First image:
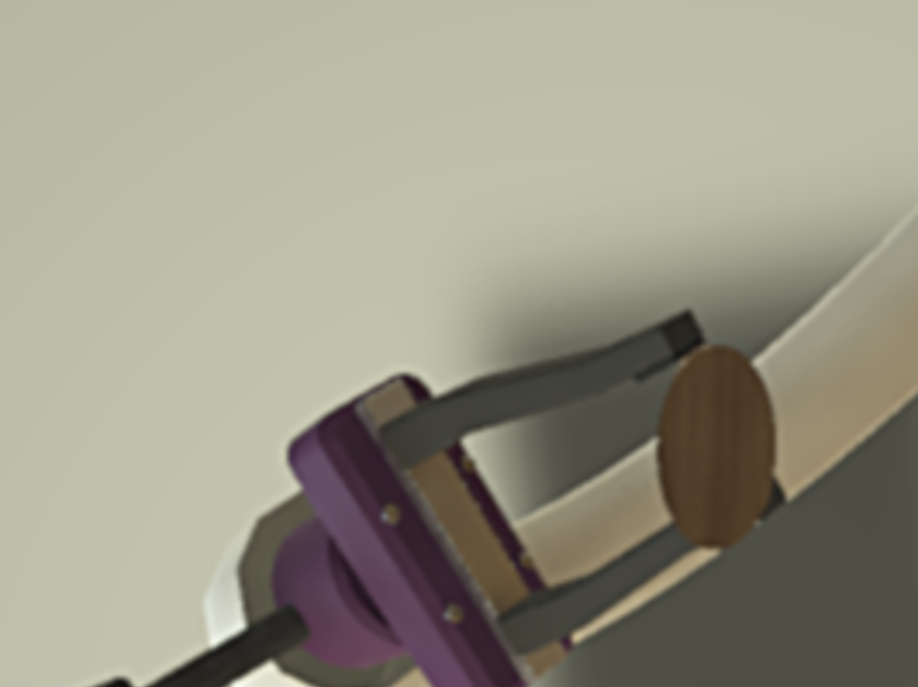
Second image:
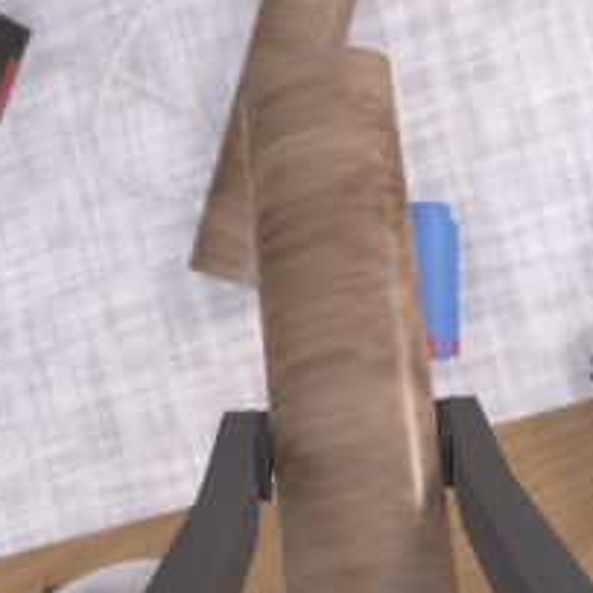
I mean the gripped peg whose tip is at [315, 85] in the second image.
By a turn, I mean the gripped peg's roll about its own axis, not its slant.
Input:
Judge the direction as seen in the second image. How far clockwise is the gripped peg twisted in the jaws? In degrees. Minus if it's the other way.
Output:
-30
